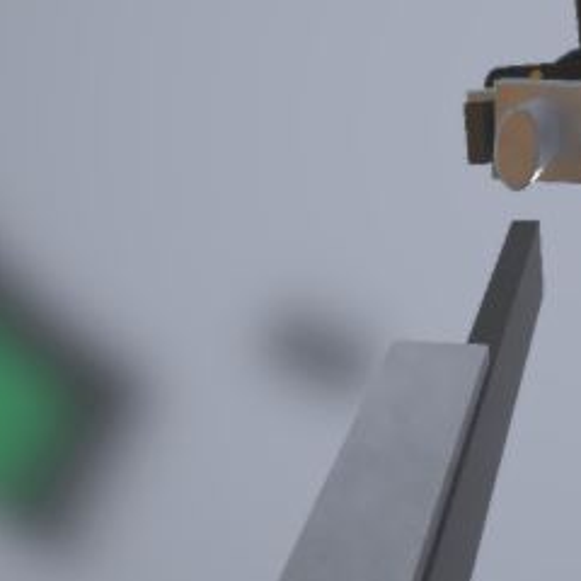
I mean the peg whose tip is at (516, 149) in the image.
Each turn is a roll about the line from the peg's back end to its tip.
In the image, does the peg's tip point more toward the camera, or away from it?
toward
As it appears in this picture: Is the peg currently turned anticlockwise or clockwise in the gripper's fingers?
clockwise
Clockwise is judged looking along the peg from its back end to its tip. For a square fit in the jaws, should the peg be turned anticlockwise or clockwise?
clockwise
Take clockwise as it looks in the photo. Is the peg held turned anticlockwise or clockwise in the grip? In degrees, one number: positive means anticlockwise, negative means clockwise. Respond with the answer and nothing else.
-6
